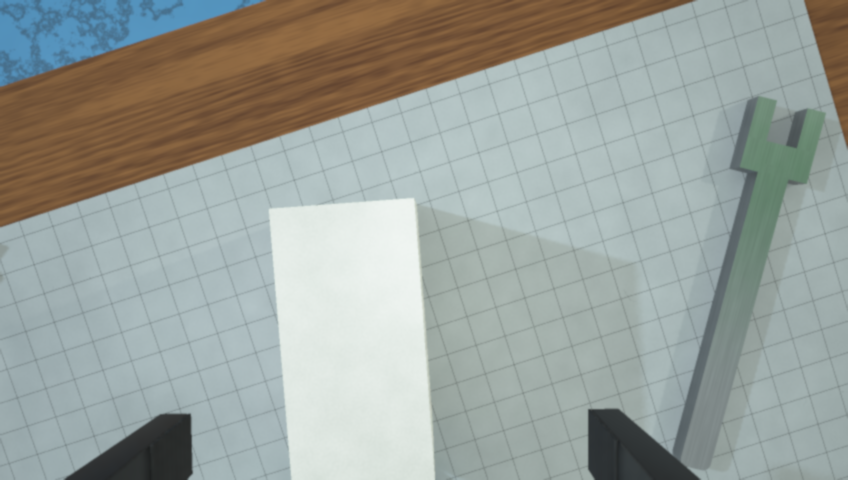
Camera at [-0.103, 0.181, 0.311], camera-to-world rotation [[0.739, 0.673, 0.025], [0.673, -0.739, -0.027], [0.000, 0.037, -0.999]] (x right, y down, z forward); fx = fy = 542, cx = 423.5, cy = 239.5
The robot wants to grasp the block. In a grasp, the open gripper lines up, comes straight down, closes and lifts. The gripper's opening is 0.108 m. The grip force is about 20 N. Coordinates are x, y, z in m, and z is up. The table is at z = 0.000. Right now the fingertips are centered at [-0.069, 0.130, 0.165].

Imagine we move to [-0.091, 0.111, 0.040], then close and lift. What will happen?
It's held firmly, and lifts cleanly.

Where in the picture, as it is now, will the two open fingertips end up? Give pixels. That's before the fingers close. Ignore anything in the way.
[240, 341] and [455, 338]

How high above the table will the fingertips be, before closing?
0.040 m
